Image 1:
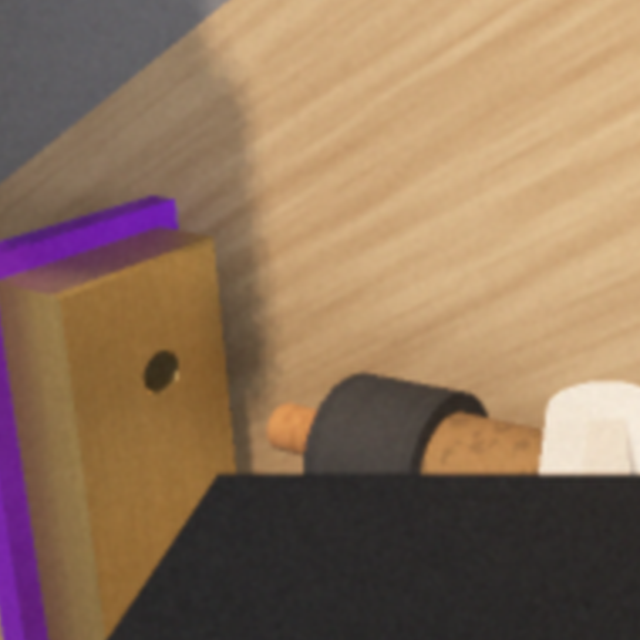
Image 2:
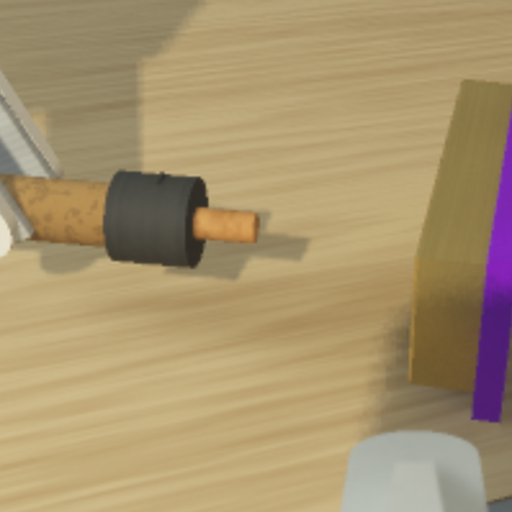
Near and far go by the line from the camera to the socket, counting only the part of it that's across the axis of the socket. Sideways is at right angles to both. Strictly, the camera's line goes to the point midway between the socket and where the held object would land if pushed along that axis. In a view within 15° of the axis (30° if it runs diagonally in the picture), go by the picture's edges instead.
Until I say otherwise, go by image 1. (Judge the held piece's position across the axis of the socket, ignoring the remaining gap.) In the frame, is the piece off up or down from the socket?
down

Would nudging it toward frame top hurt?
No

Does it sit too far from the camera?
No.

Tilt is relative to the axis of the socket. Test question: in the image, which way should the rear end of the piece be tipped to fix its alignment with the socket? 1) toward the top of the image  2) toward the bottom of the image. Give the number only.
2
